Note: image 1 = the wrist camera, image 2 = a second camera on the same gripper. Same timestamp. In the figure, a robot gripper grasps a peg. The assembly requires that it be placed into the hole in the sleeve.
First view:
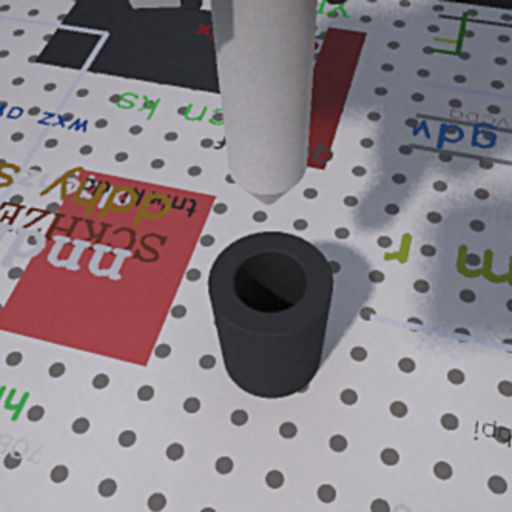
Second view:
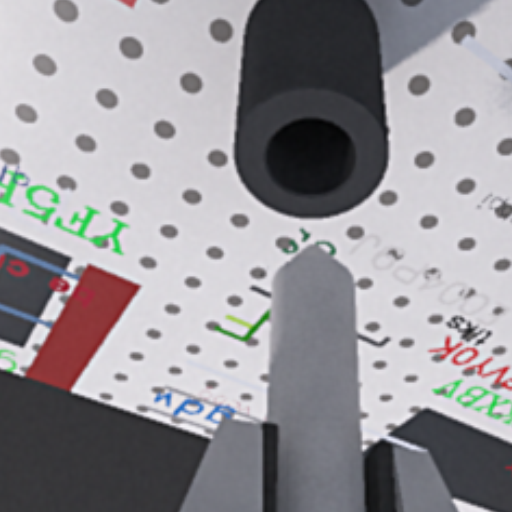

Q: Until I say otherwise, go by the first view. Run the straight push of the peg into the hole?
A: Yes. It's lined up and straight, so push it straight in.
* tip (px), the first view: [268, 198]
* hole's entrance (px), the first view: [270, 280]
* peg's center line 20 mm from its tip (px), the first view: [266, 103]
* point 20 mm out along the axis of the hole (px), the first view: [269, 220]
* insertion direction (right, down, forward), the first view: [0.03, 0.42, 0.91]
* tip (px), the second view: [313, 251]
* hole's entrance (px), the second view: [311, 159]
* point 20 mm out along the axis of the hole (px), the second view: [311, 234]
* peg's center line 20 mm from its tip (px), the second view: [313, 344]
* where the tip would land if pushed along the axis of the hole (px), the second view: [313, 155]
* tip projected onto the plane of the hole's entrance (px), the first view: [270, 276]
